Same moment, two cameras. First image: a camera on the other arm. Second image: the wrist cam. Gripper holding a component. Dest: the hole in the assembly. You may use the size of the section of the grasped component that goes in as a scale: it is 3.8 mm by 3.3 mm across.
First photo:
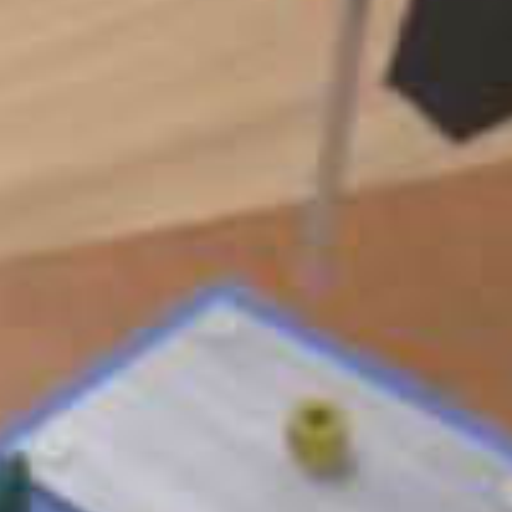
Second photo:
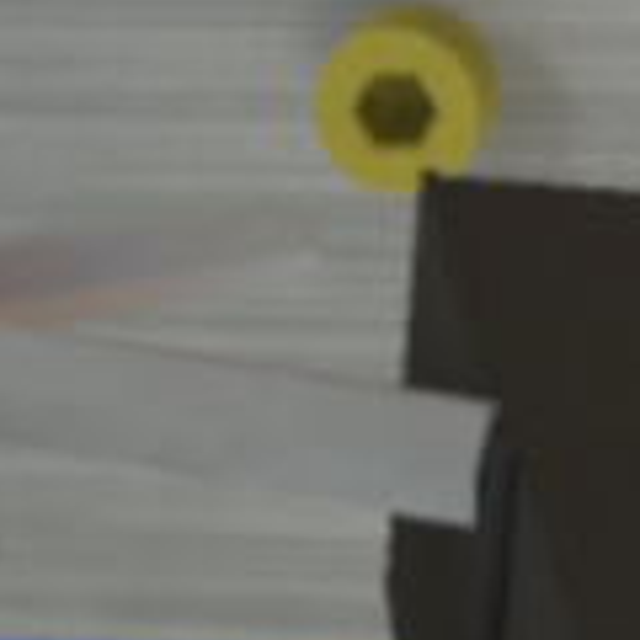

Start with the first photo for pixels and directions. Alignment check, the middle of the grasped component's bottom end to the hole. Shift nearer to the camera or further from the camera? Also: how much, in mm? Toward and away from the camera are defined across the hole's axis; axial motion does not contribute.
0.0 mm
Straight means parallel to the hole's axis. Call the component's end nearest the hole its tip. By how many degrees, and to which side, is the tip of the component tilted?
9° to the left
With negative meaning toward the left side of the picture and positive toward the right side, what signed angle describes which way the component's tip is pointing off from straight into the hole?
-9°
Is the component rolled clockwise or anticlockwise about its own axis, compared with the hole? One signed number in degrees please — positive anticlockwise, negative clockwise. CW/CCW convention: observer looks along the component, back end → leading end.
-8
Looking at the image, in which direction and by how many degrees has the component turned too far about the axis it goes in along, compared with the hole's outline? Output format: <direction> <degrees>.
clockwise 8
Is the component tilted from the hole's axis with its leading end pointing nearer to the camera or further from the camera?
nearer
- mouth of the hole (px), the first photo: [317, 416]
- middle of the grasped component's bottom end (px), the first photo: [311, 293]
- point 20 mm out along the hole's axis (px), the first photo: [315, 306]
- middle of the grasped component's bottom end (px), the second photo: [284, 241]
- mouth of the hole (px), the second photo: [394, 112]
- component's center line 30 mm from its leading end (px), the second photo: [90, 272]
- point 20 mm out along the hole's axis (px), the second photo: [303, 220]
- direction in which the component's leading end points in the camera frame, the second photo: [0.28, 0.11, 0.95]
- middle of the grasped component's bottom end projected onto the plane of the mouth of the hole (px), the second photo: [387, 118]
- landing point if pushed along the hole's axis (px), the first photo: [313, 416]
